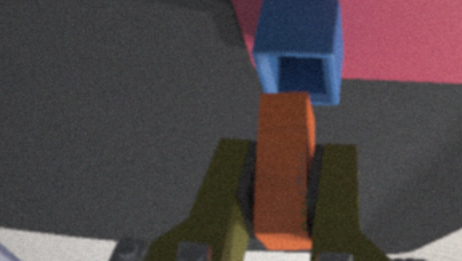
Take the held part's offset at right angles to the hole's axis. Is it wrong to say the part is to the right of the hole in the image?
Yes
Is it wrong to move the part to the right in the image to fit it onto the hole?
No
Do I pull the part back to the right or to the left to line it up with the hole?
right
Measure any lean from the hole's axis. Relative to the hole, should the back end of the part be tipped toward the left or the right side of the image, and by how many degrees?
Toward the left side, 5 degrees
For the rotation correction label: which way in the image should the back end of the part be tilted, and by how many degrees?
Left, 5°
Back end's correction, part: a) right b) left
b
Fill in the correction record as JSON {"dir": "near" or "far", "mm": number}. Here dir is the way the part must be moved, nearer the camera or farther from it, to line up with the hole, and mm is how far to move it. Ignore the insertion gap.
{"dir": "far", "mm": 7.2}
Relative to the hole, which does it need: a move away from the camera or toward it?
away
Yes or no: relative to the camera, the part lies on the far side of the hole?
No
